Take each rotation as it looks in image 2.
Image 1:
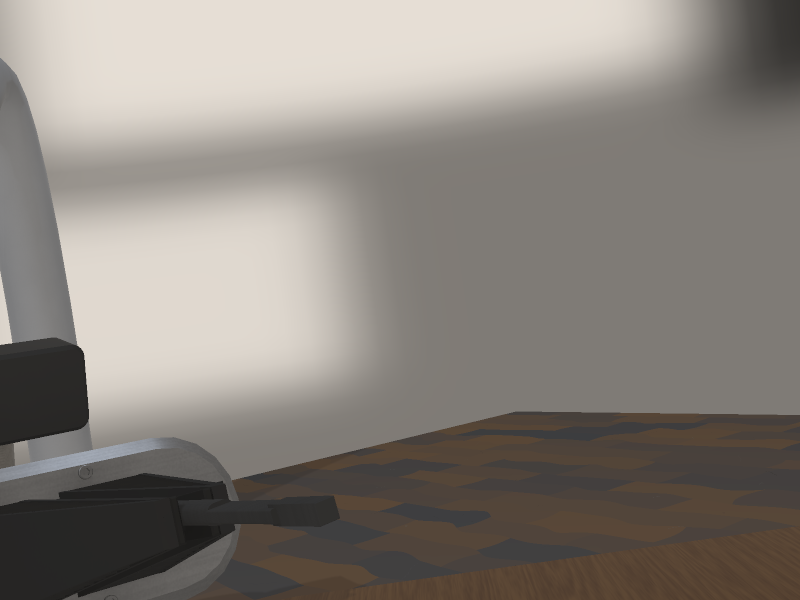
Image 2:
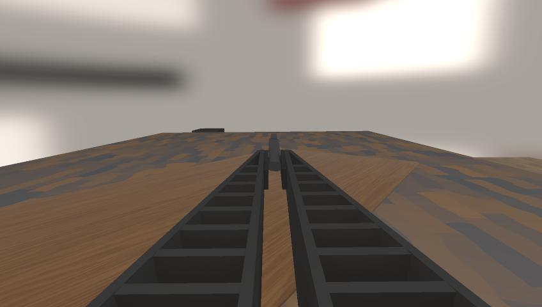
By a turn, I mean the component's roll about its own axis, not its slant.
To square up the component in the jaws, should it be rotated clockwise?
No
